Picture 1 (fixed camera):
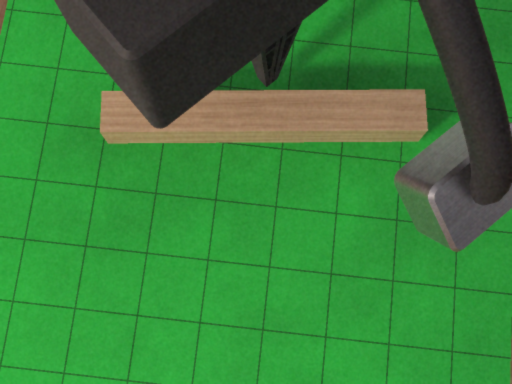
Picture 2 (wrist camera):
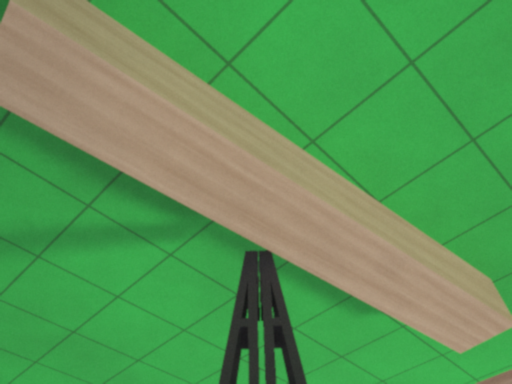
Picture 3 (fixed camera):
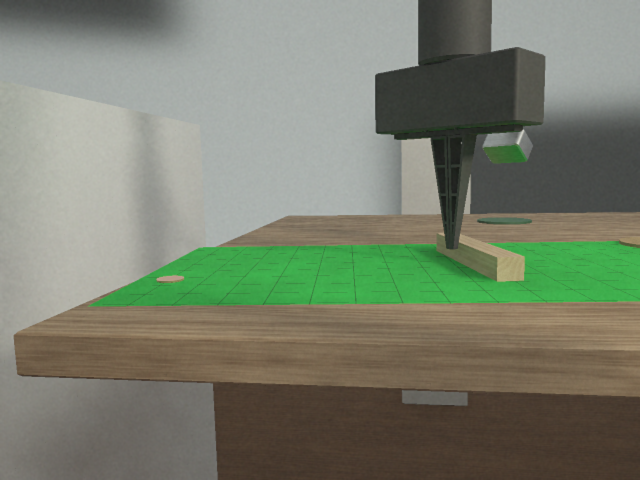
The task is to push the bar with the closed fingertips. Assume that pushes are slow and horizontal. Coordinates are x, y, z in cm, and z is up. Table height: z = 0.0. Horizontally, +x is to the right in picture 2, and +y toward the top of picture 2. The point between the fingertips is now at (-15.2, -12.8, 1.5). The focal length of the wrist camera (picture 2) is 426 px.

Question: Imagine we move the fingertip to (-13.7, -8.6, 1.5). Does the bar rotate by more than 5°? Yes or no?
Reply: Yes

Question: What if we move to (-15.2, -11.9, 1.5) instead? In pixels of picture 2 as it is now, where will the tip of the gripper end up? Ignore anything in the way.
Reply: (258, 238)
